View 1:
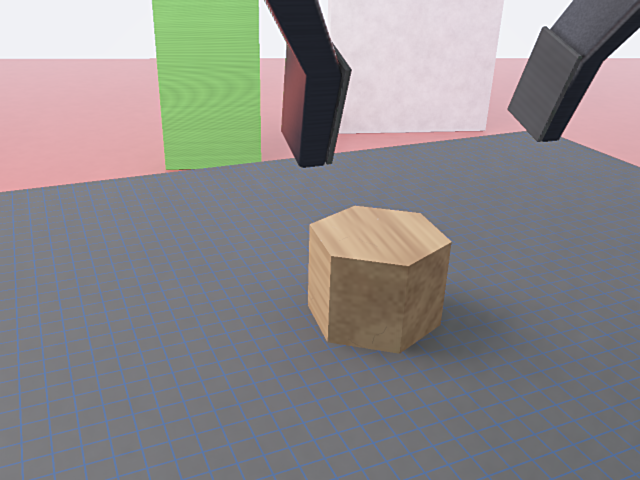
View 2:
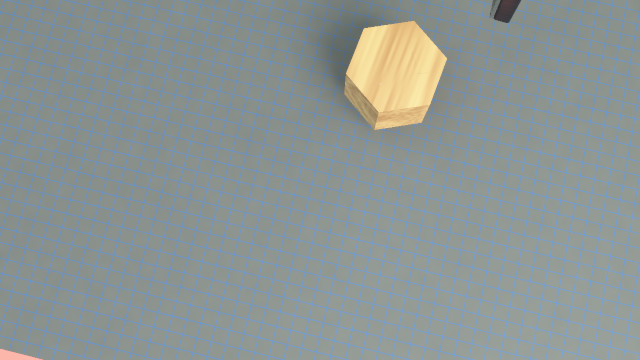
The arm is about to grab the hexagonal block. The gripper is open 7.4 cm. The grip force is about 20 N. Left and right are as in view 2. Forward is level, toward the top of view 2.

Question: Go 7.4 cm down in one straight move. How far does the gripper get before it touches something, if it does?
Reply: All the way
